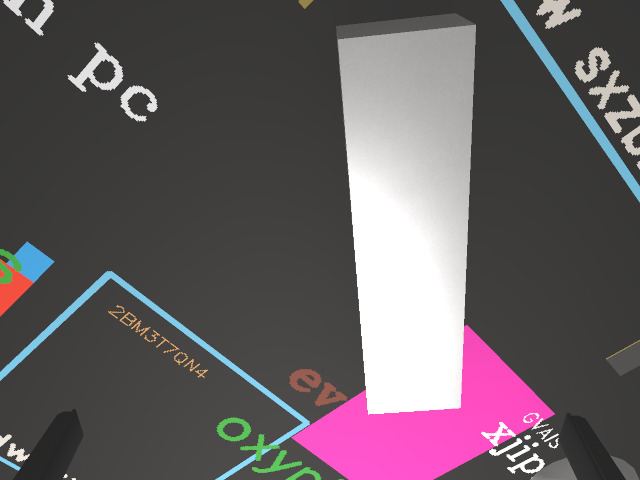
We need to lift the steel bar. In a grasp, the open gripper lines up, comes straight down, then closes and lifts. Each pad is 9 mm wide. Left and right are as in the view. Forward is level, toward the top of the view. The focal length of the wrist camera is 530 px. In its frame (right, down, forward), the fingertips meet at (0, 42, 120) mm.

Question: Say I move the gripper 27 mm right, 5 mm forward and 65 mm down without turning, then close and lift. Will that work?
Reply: Yes

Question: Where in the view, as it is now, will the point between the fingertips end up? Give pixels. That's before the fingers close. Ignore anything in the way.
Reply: (403, 256)

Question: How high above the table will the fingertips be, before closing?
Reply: 19 mm

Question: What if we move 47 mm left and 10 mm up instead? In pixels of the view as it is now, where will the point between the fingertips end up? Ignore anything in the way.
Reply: (97, 461)

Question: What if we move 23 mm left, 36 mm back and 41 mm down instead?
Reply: (251, 402)
